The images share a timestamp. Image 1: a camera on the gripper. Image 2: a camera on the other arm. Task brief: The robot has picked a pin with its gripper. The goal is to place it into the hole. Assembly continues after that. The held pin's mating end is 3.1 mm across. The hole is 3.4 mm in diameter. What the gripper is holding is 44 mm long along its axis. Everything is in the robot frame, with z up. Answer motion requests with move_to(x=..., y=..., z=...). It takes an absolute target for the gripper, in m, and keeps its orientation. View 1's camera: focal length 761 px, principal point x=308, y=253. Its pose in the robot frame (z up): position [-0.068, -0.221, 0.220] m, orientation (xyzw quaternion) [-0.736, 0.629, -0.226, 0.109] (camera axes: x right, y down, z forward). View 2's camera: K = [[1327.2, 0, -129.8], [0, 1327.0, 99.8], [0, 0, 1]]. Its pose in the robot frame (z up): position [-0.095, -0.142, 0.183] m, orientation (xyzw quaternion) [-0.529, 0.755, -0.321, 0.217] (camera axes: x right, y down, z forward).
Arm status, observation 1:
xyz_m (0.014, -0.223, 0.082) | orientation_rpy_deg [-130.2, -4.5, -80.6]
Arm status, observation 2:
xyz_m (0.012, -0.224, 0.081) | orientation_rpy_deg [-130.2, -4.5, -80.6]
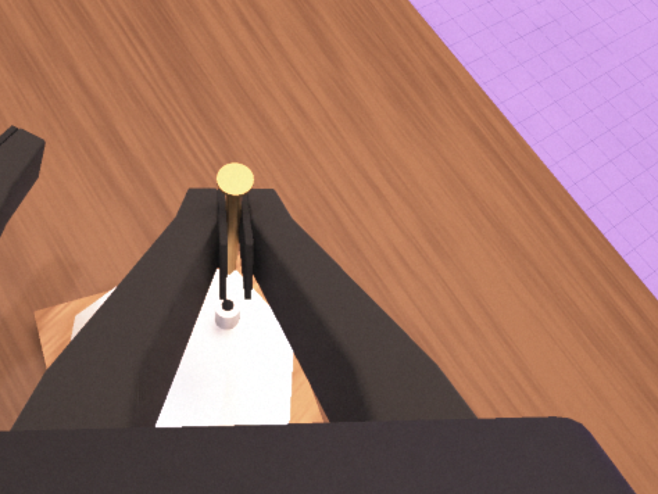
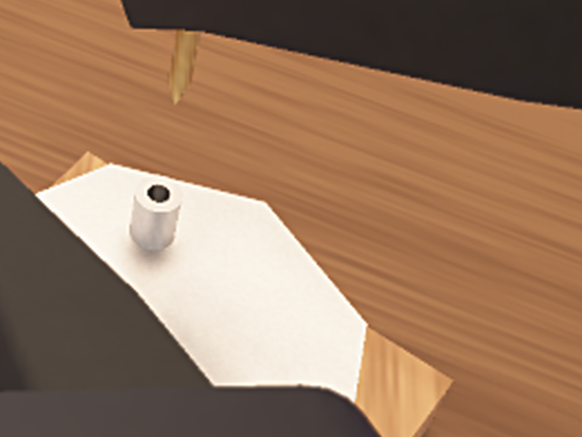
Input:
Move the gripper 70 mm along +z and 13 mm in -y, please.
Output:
move_to(x=0.012, y=-0.237, z=0.151)

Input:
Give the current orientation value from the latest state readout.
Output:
[-130.2, -4.5, -80.6]

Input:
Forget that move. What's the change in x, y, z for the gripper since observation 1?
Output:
(-0.002, -0.001, -0.001)
